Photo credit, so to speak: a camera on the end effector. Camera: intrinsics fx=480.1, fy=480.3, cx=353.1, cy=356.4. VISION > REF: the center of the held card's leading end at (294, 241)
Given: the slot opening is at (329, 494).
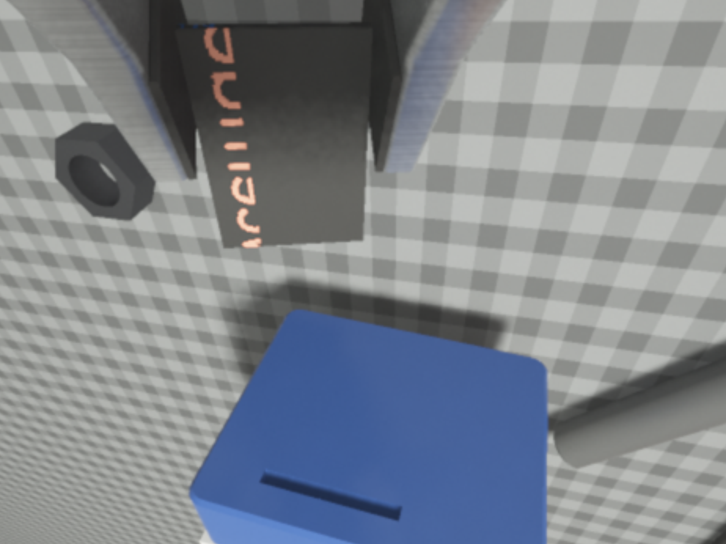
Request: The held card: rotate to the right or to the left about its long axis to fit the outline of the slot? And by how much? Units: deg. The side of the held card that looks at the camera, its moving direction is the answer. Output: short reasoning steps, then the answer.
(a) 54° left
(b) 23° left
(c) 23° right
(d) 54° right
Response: Across its leading end, its midline runs from (223, 245) to (362, 238)
Matched to the slot, that would run from (230, 229) to (360, 254)
So it's rolled about 23° to the right
Answer: b
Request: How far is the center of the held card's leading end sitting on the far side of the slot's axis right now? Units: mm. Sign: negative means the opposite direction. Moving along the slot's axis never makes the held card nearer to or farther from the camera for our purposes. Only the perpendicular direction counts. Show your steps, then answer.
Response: Leading end at (294, 241), slot at (329, 494)
Gap along the axis ≈ 27.8 mm
Pushed straight in, it lands at (303, 351)
Its miss has a component of 142.1 px further from the camera
Scale that way ≈ 4.22 px/mm
Offset = 142.1 / 4.22 = 33.7 mm
Answer: 33.7
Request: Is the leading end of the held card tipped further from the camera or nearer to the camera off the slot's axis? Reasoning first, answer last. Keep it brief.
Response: If it were straight, the held card would be seen about 56° from end-on
It's seen about 54° from end-on
Its back end leans 56 - 54 = 2° nearer to the camera, so its leading end points further from the camera
Answer: Further
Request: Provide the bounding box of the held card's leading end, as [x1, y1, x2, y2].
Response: [223, 234, 363, 249]
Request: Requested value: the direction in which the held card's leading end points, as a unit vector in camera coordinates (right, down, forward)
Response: [-0.02, 0.65, 0.76]
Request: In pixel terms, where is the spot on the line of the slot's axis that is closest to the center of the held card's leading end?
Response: (325, 391)
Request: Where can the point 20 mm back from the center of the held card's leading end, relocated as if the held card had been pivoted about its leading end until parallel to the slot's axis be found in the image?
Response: (284, 122)
